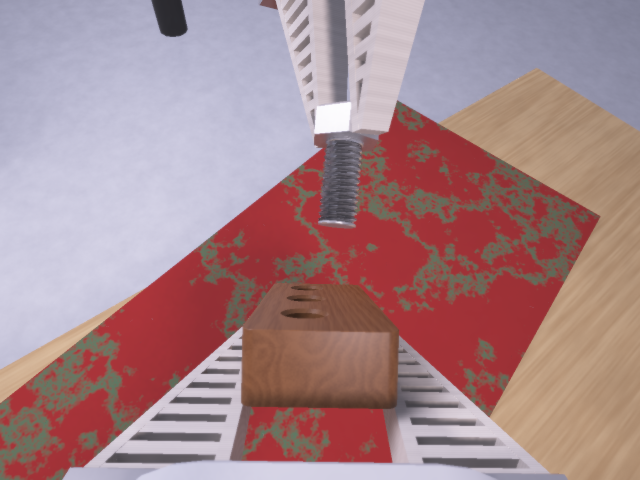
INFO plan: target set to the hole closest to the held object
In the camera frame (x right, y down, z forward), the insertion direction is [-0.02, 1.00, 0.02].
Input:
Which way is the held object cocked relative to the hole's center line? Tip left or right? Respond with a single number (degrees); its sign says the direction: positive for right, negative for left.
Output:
-4
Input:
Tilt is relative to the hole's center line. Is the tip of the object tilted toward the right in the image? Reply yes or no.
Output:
no
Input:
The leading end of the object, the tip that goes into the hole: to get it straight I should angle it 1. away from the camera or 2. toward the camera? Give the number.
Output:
1
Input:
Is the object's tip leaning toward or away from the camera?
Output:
It's leaning toward the camera.
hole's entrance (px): (304, 313)
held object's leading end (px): (336, 225)
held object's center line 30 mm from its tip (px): (346, 128)
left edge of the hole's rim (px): (284, 312)
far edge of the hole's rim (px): (305, 309)
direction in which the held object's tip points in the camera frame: [-0.10, 0.99, -0.06]
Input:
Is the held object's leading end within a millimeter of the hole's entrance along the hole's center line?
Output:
no
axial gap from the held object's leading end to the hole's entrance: 27 mm
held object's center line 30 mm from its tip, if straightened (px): (339, 125)
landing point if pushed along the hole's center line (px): (334, 314)
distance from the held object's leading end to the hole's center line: 9 mm
